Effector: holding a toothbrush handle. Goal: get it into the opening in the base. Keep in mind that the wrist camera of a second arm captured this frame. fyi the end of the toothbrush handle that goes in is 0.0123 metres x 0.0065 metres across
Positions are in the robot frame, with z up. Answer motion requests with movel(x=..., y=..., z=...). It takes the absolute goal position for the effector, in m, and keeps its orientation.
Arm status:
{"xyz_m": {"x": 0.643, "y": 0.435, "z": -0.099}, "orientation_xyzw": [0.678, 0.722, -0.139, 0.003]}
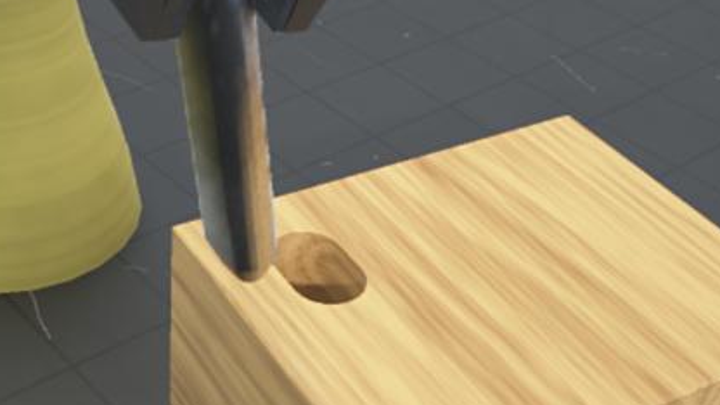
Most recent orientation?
[0.678, 0.722, -0.139, 0.003]
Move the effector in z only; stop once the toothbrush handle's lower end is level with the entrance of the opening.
movel(x=0.643, y=0.435, z=-0.105)
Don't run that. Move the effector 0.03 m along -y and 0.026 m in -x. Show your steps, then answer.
Now at {"x": 0.643, "y": 0.435, "z": -0.099}
Move by {"x": -0.026, "y": -0.030, "z": 0.000}
x: 0.643 - 0.026 = 0.617
y: 0.435 - 0.030 = 0.405
z: -0.099 + 0.000 = -0.099
Answer: movel(x=0.617, y=0.405, z=-0.099)
